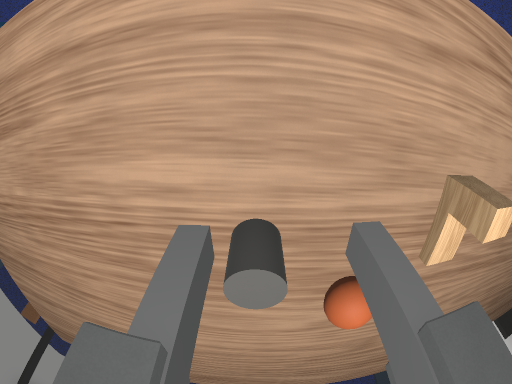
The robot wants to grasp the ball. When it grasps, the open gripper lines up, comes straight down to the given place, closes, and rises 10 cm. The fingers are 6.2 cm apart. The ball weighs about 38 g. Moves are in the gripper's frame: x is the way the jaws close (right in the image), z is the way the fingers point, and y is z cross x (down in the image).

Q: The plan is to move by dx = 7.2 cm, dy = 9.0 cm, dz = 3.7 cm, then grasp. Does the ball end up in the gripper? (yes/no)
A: yes

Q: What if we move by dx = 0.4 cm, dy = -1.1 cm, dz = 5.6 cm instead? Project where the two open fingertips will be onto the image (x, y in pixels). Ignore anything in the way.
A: (232, 173) and (327, 173)

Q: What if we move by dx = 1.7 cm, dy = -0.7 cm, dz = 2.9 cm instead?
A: (251, 198) and (360, 196)
